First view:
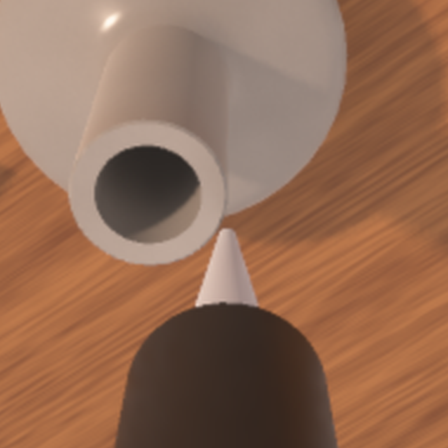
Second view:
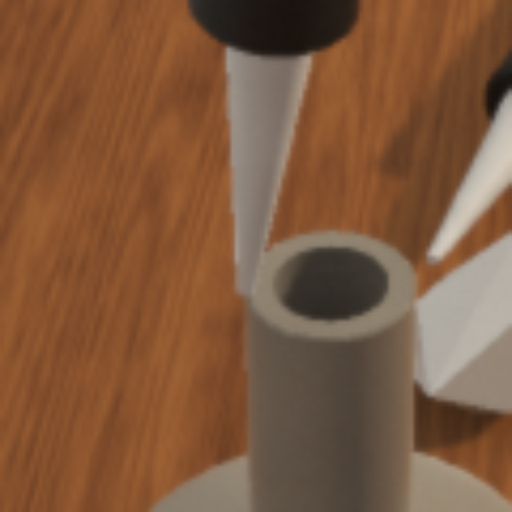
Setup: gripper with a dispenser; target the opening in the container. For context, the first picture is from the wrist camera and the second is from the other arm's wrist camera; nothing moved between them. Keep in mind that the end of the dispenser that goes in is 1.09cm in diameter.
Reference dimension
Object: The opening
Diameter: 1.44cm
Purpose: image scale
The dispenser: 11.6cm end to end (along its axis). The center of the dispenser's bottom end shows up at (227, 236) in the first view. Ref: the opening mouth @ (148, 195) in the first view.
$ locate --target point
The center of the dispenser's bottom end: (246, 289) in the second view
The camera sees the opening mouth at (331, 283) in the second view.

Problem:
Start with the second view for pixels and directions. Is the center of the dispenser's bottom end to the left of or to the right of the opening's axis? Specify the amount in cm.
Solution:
1.04 cm left
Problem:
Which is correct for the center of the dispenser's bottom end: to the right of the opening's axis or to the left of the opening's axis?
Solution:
Left
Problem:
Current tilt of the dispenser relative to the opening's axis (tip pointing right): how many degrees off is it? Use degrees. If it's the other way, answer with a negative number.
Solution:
-5
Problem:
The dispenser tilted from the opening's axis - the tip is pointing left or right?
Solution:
Left
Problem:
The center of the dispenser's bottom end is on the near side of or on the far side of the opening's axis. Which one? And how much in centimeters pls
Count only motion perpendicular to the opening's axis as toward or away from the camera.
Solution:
0.48 cm to the near side
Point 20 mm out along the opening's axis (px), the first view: (137, 265)
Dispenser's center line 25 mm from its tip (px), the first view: (226, 311)
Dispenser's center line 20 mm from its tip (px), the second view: (257, 168)
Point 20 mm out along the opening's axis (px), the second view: (331, 155)
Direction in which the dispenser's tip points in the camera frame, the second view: [-0.16, 0.79, 0.59]
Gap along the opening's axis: 0.33 cm
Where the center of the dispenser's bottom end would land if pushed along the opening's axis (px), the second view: (246, 310)
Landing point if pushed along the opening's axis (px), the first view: (227, 225)
